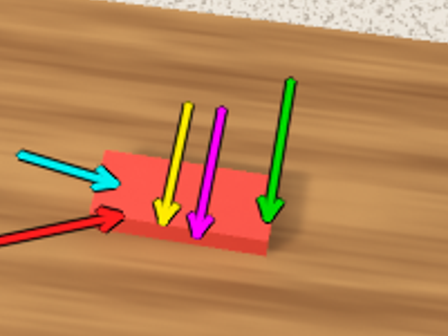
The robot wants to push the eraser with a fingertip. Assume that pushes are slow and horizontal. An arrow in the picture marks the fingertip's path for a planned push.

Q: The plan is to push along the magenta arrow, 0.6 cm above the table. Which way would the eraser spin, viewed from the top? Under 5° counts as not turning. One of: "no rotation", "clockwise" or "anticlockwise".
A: clockwise
